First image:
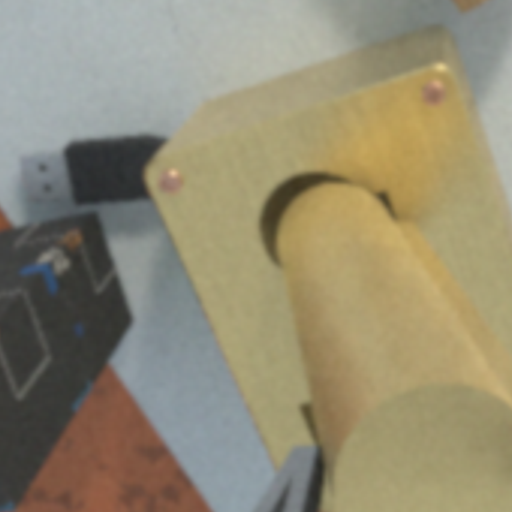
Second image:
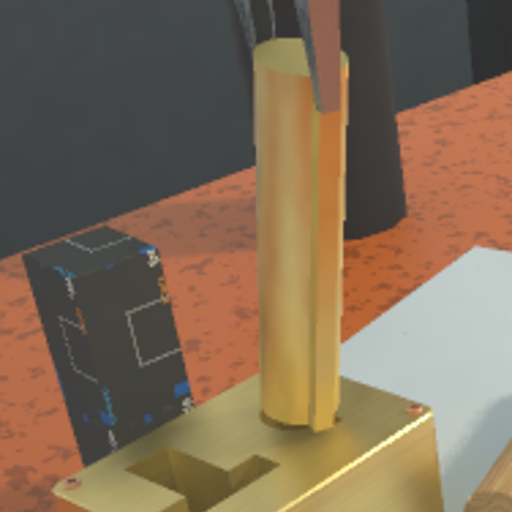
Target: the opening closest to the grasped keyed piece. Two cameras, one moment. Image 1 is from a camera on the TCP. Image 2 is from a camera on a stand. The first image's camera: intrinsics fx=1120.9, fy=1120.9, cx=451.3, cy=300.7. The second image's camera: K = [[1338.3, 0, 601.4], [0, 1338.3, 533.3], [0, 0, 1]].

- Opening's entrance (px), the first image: (318, 228)
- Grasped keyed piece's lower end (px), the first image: (336, 240)
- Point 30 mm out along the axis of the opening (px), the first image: (303, 280)
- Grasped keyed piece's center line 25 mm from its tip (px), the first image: (350, 273)
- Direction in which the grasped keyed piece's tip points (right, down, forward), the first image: [-0.20, -0.30, 0.93]
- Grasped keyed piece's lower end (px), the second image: (299, 401)
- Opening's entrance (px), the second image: (298, 410)
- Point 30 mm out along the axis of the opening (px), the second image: (283, 325)
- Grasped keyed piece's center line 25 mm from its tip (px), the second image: (299, 335)
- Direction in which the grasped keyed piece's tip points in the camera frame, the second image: [-0.15, 0.75, 0.65]
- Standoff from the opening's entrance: 5.2 mm
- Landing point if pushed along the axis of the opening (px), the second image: (302, 416)
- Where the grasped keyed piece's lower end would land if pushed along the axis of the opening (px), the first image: (338, 232)

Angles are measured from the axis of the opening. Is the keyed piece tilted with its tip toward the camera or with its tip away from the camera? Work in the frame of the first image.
It's tilted 8° with its tip away from the camera.

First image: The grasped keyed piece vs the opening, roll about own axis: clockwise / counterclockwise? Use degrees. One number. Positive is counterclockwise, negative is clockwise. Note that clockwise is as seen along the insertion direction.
-18

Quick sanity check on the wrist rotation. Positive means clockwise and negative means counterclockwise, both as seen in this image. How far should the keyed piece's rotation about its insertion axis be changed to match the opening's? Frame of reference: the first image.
-18°

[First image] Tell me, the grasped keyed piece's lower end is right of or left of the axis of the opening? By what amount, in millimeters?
4.2 mm right

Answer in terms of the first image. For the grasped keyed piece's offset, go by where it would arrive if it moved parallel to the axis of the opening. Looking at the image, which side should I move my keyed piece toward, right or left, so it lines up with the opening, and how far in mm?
Left, 4.2 mm

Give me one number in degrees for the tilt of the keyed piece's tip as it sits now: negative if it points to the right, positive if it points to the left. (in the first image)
+9°

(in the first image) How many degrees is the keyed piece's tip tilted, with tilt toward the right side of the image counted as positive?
-9°

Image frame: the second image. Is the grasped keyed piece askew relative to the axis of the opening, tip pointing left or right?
Left

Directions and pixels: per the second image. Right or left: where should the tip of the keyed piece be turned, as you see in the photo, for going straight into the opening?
right

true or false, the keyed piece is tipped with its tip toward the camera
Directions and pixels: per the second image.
false

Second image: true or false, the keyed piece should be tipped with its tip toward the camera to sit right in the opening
true
